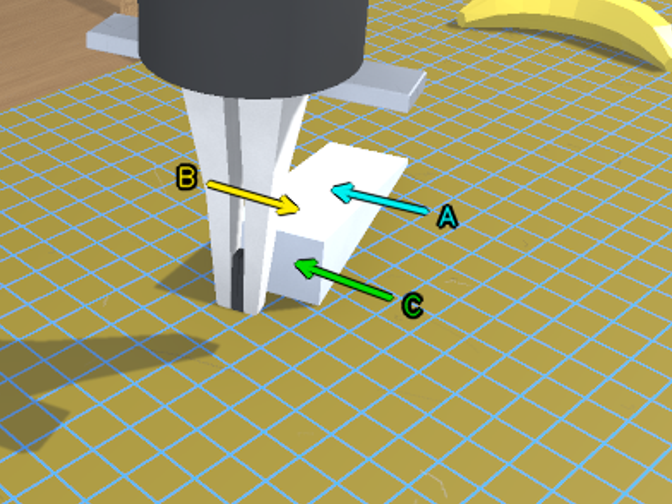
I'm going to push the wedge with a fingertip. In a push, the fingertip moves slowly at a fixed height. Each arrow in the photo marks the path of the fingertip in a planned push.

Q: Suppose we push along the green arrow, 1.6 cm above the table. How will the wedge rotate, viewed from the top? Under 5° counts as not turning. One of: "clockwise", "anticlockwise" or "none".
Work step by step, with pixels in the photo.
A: The push goes from (390, 297) to (298, 264).
In the photo, it goes mostly left.
The center of mass is at (313, 216). Projected to the push's height, it's at (314, 202).
The push's line passes below the center of mass.
Pushing left, below the center of mass, turns it clockwise.
Answer: clockwise
